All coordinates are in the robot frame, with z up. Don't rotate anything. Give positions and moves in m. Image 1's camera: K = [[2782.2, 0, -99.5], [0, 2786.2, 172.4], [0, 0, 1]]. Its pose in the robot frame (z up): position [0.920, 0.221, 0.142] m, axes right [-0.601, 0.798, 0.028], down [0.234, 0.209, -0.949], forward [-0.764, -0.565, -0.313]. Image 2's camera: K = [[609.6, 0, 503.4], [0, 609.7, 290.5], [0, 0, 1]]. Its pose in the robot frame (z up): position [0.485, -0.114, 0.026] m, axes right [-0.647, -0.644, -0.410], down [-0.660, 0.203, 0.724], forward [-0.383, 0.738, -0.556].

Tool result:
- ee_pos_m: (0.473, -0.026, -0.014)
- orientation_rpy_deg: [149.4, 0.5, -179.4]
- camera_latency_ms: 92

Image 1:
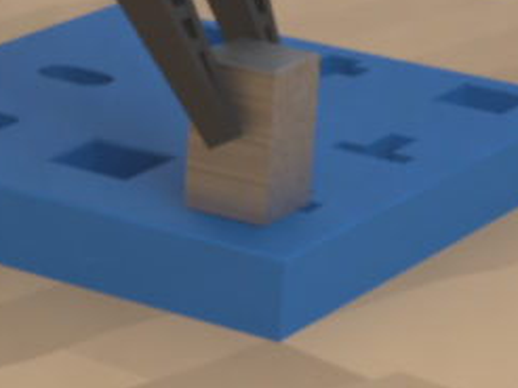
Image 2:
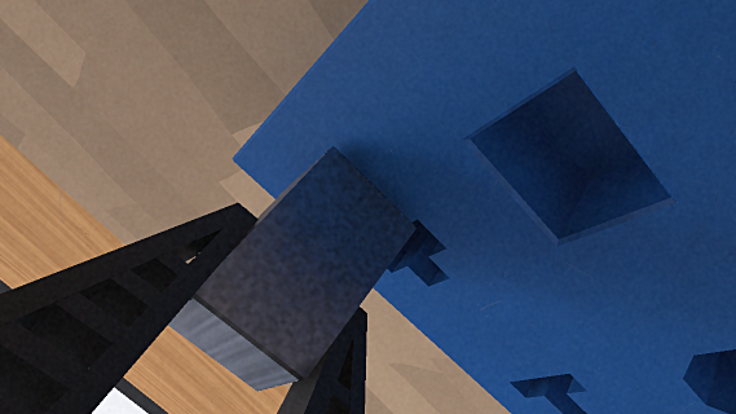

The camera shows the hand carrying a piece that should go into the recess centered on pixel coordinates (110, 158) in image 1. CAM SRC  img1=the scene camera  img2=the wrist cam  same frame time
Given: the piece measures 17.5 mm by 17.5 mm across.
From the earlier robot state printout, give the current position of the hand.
(0.473, -0.026, -0.014)
